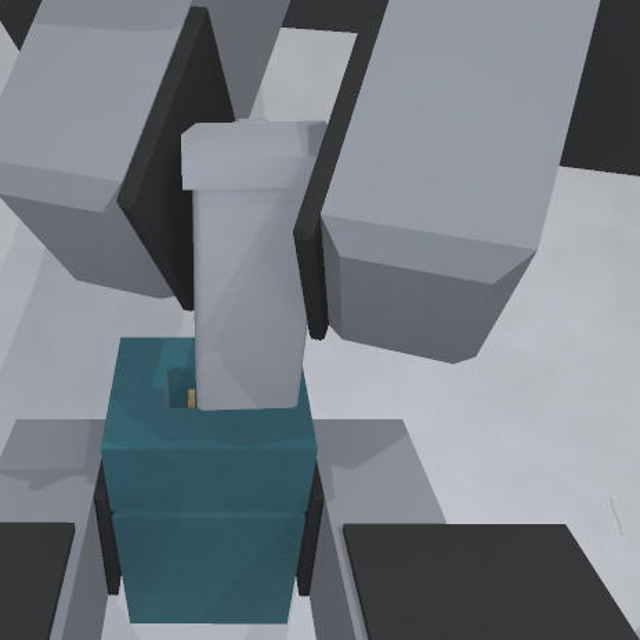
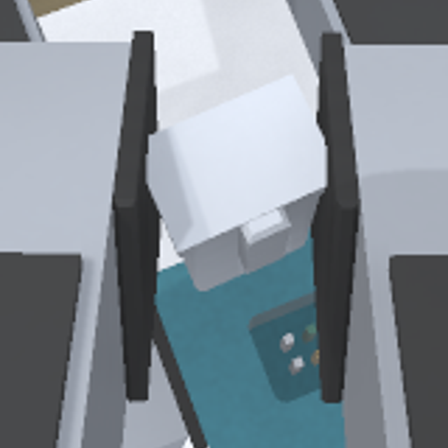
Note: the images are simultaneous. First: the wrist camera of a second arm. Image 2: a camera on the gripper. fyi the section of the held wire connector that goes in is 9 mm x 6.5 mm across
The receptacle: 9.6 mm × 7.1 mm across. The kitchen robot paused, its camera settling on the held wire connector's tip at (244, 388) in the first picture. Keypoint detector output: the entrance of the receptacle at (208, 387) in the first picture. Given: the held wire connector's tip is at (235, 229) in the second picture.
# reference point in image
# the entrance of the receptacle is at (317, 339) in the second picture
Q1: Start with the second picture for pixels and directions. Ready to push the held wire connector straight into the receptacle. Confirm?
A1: No. Twist the held wire connector 3° clockwise, as seen from its tail end. Shift the held wire connector 7 mm right and 7 mm down in the image. Then push it straight in.
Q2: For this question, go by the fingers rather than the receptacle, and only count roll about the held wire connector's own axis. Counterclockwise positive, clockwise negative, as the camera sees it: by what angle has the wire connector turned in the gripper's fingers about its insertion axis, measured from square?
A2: 25°
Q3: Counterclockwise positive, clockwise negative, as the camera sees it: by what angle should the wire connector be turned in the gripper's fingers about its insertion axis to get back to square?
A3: -25°
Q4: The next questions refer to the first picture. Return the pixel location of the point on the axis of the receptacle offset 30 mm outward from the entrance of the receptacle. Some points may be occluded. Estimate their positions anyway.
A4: (209, 97)
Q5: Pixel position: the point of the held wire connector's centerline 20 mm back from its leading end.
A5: (256, 171)
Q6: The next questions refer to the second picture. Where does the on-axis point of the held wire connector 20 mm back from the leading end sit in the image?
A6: (236, 169)
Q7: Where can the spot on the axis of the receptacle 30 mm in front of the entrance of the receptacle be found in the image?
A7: (351, 287)
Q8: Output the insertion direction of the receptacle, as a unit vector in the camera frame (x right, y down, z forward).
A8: [-0.01, 0.33, 0.94]
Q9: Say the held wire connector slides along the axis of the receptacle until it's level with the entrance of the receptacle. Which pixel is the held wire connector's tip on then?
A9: (235, 246)
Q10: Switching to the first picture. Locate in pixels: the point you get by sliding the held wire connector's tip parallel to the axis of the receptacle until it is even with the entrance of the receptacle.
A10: (241, 445)
